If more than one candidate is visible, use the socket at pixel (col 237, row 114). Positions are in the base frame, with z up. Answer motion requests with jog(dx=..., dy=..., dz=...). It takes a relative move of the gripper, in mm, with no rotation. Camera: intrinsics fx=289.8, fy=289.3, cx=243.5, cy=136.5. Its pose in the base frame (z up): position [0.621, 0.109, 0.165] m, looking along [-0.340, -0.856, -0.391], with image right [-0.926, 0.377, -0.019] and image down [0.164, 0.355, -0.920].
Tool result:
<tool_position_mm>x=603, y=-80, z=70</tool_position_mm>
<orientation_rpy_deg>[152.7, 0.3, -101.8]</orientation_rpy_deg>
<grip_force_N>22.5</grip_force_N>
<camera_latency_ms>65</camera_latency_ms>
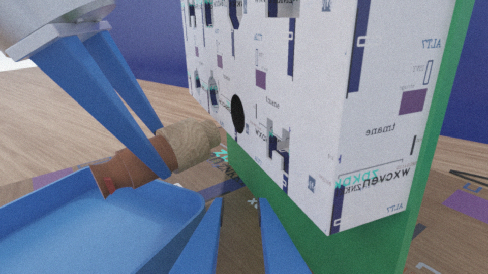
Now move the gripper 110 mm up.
jog(dx=0, dy=0, dz=110)
